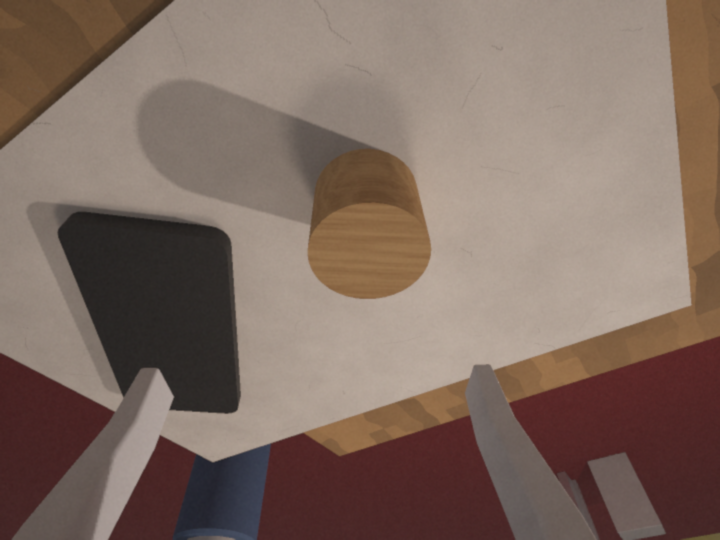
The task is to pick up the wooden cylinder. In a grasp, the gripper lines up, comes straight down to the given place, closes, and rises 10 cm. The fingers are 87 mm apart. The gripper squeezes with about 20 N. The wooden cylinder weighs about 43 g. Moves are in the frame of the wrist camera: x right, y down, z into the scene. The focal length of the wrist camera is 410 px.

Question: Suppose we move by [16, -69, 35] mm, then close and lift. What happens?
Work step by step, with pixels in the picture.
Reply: Open fingertips: [253, 172] and [485, 171]
Their height above the table: 23 mm
Way in: clear.
The fingers overlap it by 19 mm from their tips.
They only catch its edge, so the first finger pushes it aside.
Answer: A finger catches its edge, and pushes it aside.
